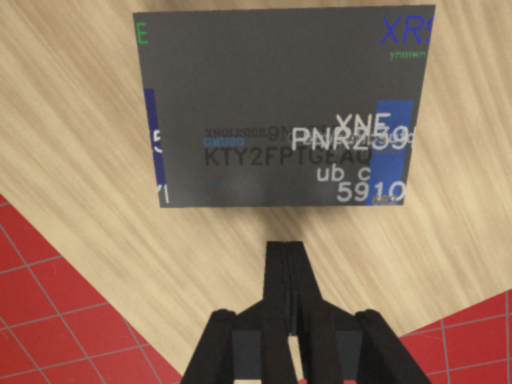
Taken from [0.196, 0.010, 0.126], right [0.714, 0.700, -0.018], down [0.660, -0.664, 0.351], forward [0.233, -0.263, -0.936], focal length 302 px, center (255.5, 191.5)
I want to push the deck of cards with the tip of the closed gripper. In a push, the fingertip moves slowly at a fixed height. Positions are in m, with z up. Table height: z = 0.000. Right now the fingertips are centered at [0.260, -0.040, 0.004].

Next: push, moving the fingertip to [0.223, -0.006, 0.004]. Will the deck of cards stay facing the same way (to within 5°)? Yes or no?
Yes

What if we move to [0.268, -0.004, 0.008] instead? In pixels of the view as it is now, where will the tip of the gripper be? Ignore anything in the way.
[355, 225]
